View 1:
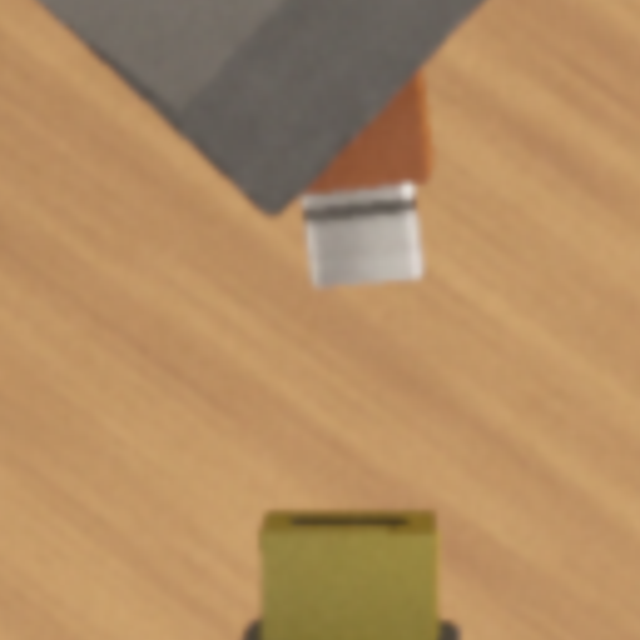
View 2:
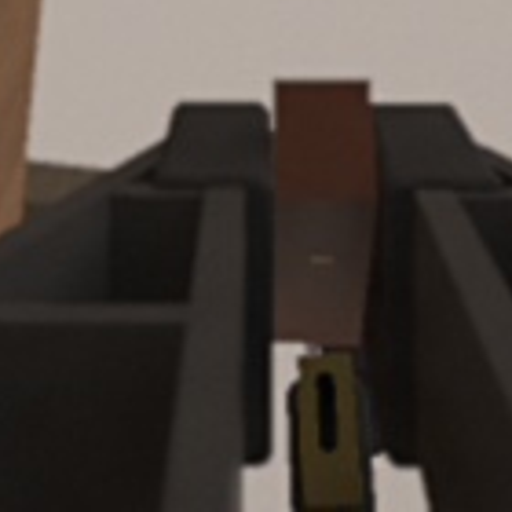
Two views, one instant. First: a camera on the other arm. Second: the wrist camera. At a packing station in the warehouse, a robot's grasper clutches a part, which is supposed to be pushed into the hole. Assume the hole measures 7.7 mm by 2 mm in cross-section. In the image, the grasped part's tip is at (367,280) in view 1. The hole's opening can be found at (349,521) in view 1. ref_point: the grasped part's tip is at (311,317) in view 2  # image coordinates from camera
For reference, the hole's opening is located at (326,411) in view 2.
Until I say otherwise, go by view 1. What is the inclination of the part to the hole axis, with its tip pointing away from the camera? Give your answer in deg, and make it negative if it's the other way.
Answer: 3
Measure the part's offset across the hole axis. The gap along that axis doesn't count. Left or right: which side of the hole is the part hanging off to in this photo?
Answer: right
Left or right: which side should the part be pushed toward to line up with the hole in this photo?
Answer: left
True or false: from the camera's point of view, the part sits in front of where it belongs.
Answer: False
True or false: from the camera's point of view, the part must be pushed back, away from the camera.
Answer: False
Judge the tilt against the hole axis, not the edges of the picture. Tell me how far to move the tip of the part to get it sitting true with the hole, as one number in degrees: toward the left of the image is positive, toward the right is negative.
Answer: 6°
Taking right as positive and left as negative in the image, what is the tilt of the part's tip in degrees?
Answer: 6°
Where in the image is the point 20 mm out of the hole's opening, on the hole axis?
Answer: (345,207)
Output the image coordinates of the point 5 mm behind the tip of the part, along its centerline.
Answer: (358,202)
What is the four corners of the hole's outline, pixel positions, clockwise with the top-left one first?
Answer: (290,516), (410,517), (408,526), (288,524)
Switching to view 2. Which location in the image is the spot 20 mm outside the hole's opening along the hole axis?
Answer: (318,304)
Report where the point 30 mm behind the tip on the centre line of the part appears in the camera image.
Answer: (322,159)
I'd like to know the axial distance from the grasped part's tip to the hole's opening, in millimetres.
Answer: 15 mm
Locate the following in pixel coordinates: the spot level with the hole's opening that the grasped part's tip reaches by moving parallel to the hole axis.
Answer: (318,397)
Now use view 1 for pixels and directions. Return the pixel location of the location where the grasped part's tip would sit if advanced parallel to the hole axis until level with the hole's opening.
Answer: (370,518)
